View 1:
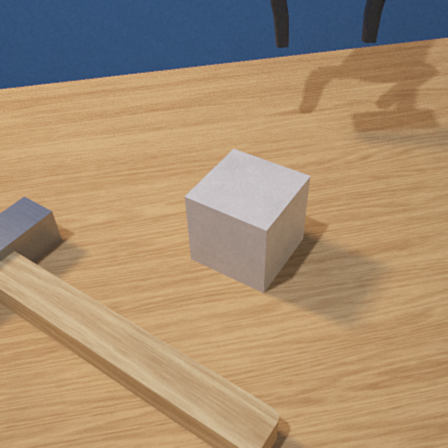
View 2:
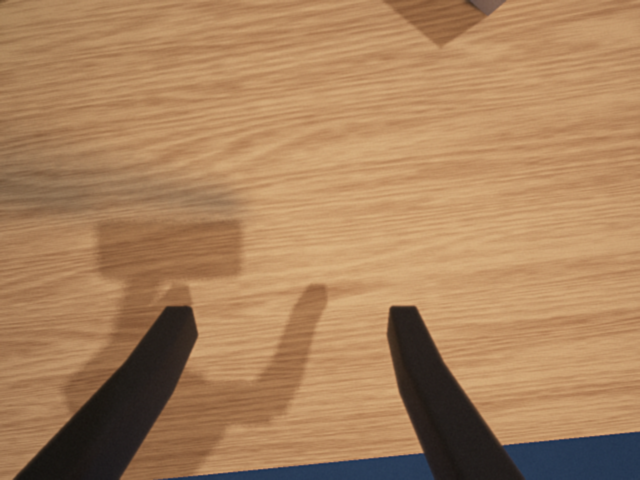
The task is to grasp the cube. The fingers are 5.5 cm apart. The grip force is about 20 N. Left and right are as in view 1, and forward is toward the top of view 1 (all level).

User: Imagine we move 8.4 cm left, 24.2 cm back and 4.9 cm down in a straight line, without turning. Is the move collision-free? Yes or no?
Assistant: No
